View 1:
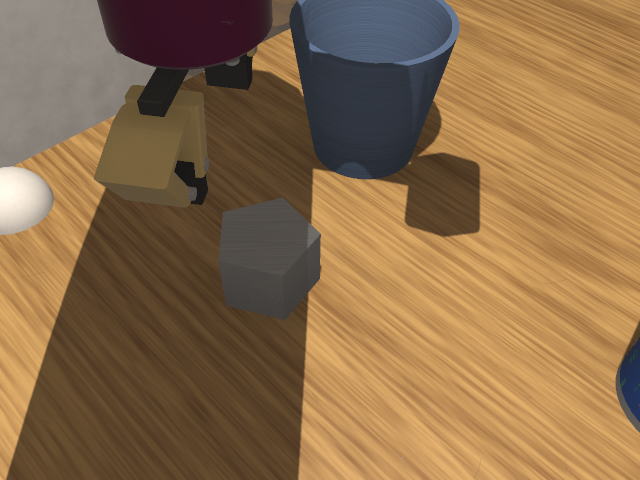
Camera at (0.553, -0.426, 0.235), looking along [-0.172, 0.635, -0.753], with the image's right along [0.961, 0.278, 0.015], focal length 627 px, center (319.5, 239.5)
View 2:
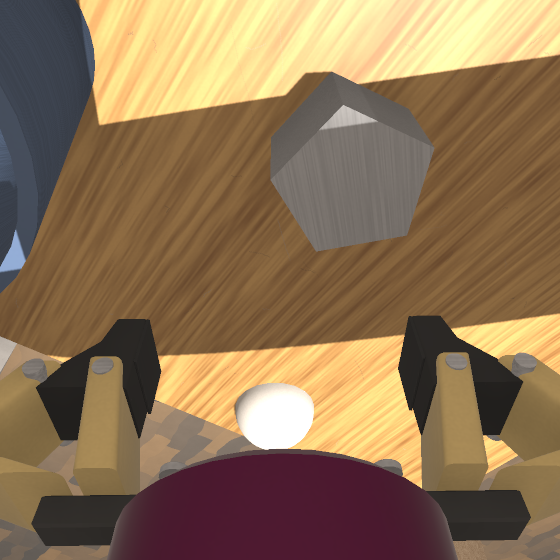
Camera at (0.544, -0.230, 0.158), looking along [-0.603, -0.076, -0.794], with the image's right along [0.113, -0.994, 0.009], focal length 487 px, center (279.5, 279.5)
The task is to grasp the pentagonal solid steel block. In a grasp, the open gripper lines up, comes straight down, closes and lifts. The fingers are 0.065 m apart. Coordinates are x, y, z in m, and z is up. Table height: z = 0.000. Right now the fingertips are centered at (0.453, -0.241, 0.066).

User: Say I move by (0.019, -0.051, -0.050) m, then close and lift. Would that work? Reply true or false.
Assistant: false

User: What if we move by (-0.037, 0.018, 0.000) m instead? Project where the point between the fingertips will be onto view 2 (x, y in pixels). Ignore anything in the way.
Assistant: (207, 426)

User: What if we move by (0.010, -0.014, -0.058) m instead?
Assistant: (321, 208)
